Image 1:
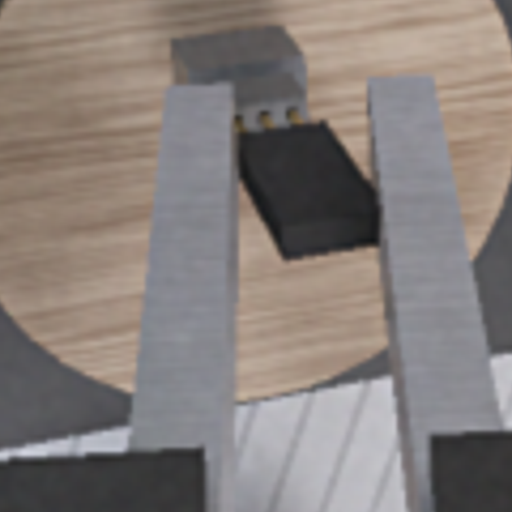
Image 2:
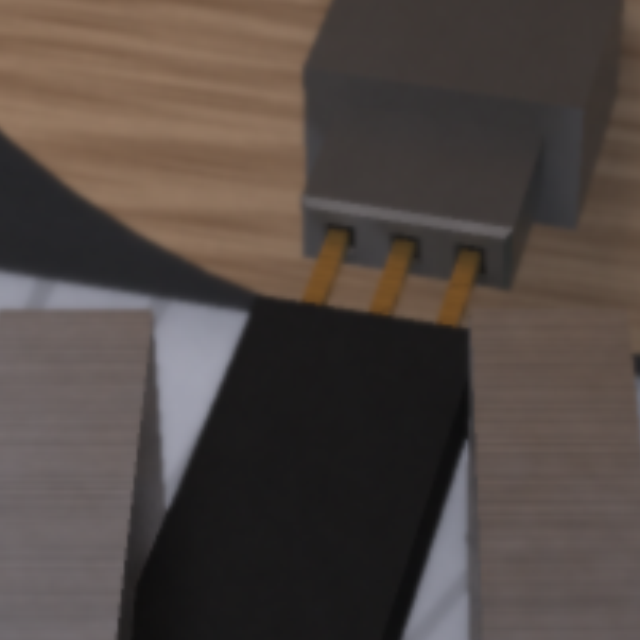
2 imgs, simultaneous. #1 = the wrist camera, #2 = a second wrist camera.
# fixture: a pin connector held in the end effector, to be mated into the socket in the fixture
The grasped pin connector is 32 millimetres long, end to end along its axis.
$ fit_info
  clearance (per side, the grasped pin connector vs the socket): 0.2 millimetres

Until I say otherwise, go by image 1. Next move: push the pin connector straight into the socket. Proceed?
Yes. It's lined up and straight, so slide it straight in.
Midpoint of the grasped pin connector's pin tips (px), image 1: [264, 119]
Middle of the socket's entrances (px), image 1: [264, 118]
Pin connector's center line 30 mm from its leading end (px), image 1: [330, 226]
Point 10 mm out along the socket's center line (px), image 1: [284, 150]
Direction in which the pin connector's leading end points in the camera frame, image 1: [-0.29, -0.35, 0.89]
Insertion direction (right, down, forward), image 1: [-0.29, -0.35, 0.89]
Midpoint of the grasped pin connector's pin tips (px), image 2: [404, 248]
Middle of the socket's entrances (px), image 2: [404, 248]
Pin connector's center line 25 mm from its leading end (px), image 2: [278, 593]
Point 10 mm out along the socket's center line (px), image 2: [357, 376]
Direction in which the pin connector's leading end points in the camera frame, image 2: [0.24, -0.71, 0.67]
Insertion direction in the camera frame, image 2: [0.24, -0.71, 0.67]
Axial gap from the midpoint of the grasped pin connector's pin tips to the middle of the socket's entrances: 0.2 mm
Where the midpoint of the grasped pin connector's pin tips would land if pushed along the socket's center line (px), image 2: [405, 246]
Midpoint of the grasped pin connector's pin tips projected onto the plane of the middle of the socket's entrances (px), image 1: [264, 119]
